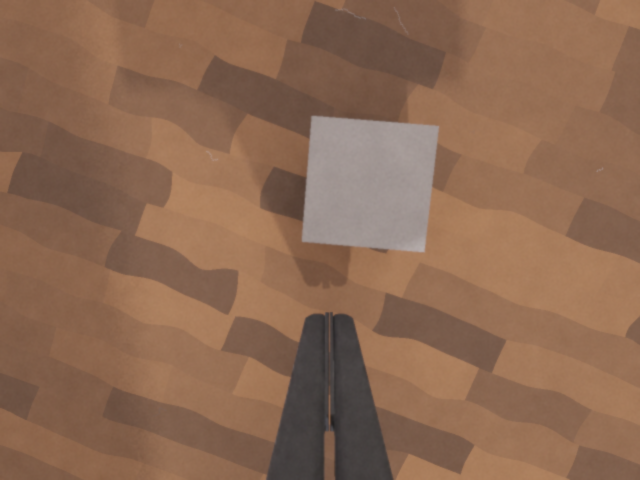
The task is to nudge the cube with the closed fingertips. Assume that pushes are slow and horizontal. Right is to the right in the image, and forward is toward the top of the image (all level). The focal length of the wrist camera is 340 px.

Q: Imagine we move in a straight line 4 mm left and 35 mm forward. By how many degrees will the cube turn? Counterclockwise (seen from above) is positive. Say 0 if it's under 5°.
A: -27

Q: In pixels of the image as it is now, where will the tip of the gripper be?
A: (314, 203)

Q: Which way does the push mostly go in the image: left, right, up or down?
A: up

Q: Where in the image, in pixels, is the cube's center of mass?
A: (362, 188)

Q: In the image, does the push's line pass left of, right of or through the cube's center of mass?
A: Left of it
